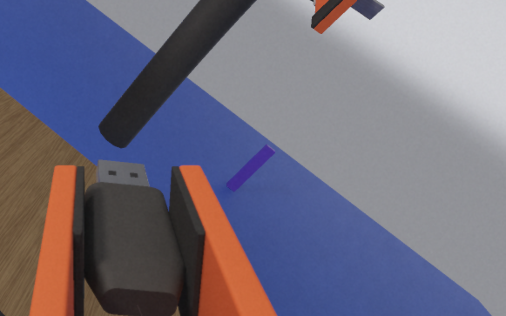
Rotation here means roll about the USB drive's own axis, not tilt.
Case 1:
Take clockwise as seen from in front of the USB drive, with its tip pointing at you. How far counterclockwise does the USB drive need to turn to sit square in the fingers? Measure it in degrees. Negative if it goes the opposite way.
-7
